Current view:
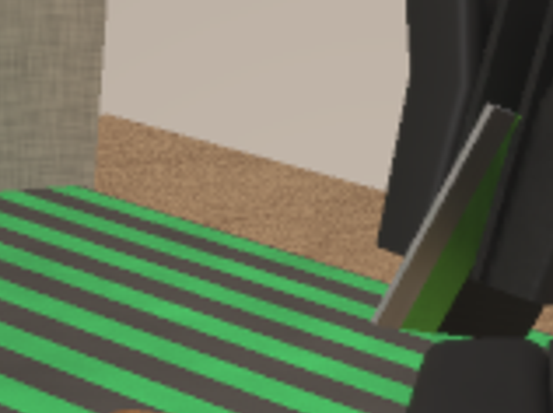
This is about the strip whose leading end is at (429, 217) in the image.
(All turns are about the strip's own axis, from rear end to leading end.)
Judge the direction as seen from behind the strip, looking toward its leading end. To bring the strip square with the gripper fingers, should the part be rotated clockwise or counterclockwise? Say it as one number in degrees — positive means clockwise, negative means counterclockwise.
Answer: 16
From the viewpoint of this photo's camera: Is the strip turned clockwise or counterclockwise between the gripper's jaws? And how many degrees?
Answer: clockwise, 16°
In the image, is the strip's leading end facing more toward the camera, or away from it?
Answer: toward
